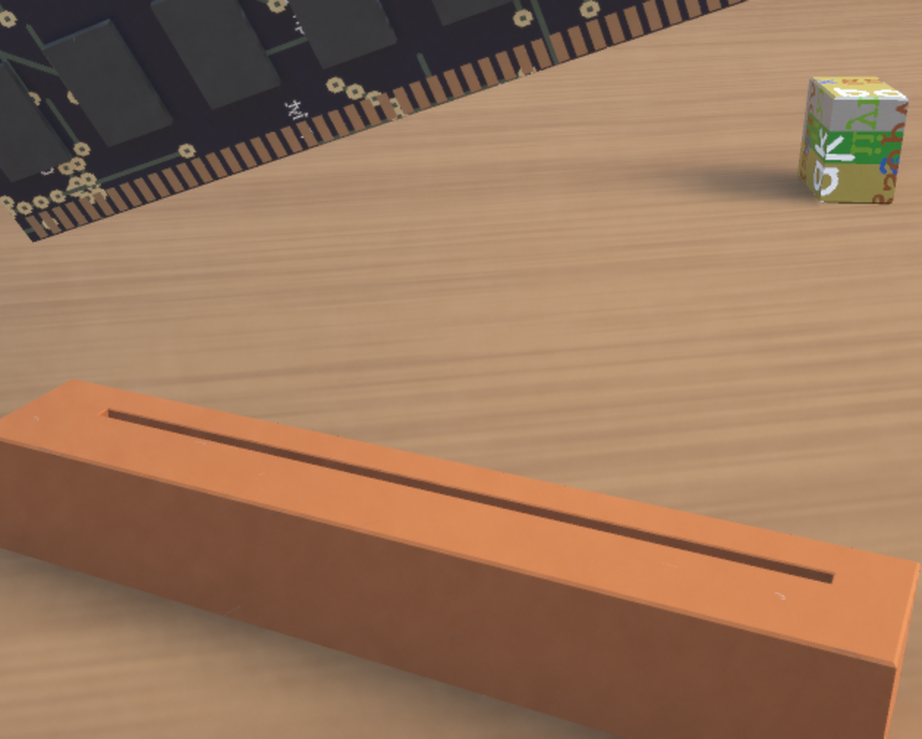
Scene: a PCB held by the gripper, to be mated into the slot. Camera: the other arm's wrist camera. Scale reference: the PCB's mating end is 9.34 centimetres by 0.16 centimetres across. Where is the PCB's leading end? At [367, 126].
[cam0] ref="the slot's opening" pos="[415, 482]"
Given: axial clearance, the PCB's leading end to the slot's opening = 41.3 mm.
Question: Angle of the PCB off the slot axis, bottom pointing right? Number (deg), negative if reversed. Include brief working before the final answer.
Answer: Bottom at [367, 126]
10 mm back along its center line: [332, 57]
If it were straight, that would be at [368, 38]
The difference has a component of 34.3 px left
At about 8.94 px/mm, that's 34.3 / 8.94 = 3.8 mm
Its top leans asin(3.8 / 10) = 22° that way, so its bottom points right
Final answer: 22

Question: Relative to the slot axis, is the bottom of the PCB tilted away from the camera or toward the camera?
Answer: away

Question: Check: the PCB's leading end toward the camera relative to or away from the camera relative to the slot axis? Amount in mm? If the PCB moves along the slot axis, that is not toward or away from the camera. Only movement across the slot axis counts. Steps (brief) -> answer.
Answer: Bottom at [367, 126], slot at [415, 482]
Gap along the axis ≈ 41.3 mm
Pushed straight in, it lands at [367, 448]
Its miss has a component of 33.4 px away from the camera
Scale that way ≈ 3.58 px/mm
Offset = 33.4 / 3.58 = 9.3 mm
Final answer: away, 9.3 mm

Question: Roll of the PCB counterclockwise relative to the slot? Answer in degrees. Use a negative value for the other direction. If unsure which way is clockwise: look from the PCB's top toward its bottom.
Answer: 19

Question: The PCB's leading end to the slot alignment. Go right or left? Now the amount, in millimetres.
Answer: right, 6.1 mm
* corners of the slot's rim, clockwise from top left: [108, 416], [118, 410], [815, 568], [811, 578]
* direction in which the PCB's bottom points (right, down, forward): [0.44, 0.65, 0.62]
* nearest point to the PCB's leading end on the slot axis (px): [421, 143]
